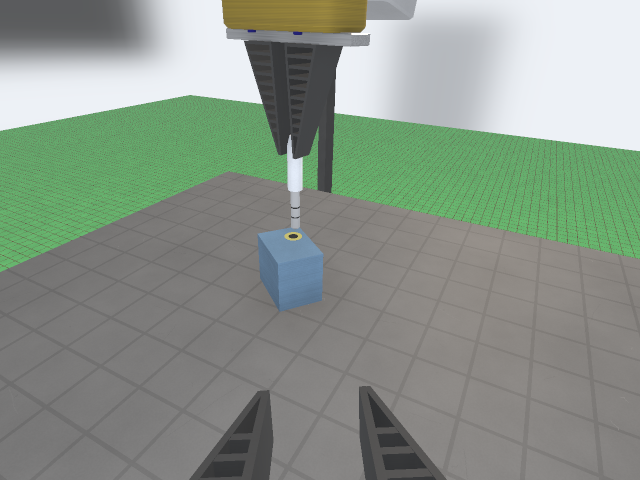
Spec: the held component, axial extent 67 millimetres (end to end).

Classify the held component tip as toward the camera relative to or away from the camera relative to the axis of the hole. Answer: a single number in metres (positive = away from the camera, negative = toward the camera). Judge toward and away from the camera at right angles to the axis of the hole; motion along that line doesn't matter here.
+0.002

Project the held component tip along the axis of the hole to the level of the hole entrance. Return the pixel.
(295, 235)

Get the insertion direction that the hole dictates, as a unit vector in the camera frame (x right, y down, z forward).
[-0.02, 0.88, 0.48]

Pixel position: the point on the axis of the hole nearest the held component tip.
(293, 229)

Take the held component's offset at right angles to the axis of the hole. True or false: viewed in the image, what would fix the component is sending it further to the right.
False

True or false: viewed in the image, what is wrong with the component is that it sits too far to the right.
True

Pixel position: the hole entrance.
(293, 236)

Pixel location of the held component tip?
(295, 227)

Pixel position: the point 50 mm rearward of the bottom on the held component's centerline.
(294, 161)

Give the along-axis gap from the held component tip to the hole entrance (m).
0.006 m

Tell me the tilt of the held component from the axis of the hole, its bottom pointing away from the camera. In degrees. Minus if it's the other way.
0.0
